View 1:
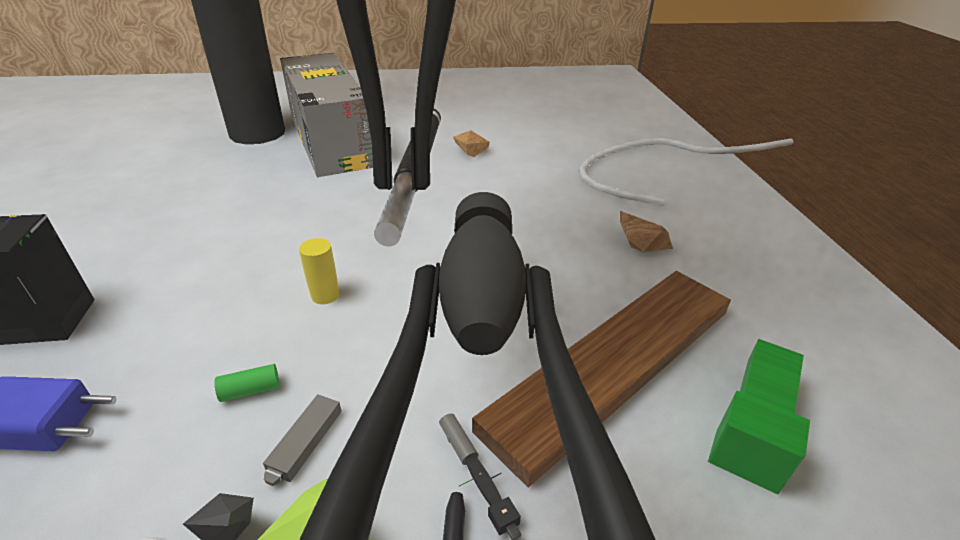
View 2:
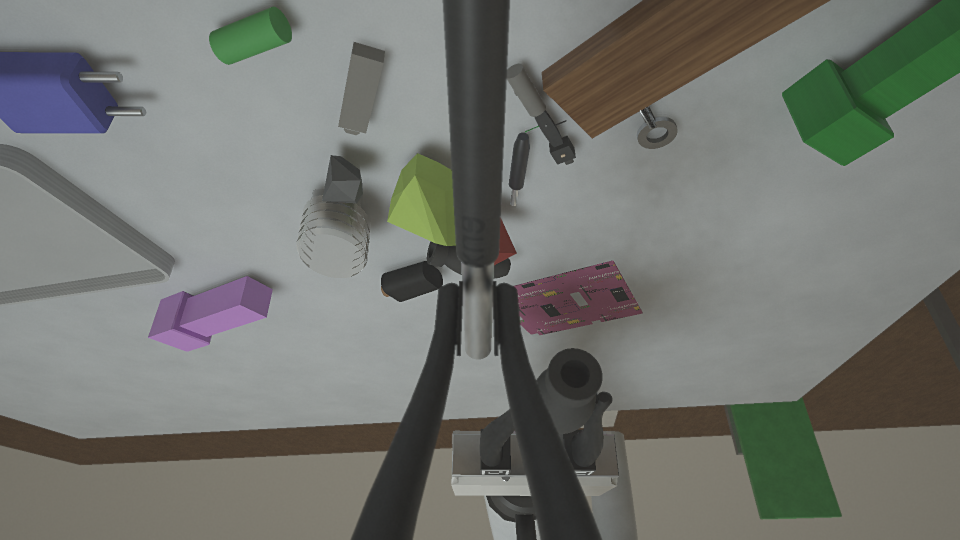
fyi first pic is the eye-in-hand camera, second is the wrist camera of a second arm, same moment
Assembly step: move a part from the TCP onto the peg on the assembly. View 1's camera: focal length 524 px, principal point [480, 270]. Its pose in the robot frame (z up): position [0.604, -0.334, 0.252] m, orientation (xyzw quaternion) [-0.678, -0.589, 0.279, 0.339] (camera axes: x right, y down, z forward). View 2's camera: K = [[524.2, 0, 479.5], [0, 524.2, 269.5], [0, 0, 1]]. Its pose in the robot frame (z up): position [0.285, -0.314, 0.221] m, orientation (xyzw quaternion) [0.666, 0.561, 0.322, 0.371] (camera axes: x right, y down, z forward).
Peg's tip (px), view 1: [387, 234]
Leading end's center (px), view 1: [483, 215]
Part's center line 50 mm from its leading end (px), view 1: [481, 324]
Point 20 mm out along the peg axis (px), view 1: [376, 263]
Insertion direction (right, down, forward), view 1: [0.01, -0.50, 0.86]
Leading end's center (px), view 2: [575, 373]
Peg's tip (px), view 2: [478, 347]
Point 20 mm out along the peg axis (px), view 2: [478, 375]
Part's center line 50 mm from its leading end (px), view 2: [556, 410]
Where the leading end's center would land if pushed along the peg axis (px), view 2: [576, 370]
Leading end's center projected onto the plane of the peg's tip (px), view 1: [483, 212]

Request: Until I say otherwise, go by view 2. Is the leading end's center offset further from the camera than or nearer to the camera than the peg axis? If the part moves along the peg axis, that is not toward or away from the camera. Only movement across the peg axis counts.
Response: Nearer

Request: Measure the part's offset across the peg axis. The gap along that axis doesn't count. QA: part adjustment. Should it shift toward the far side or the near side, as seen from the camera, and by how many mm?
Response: Far side, 2.7 mm

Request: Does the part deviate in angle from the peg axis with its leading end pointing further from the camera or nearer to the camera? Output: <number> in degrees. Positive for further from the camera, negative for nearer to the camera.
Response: -10

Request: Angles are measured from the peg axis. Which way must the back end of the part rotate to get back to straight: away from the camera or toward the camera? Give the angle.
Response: Toward the camera, 10°

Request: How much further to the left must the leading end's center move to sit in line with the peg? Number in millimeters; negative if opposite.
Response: 33.9

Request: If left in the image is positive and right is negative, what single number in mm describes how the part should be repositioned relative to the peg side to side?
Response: +33.9 mm

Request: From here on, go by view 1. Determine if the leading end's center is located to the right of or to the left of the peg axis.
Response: Right

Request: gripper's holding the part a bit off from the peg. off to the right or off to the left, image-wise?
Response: to the right

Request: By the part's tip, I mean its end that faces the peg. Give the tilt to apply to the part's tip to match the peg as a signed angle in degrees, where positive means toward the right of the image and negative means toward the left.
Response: +2°
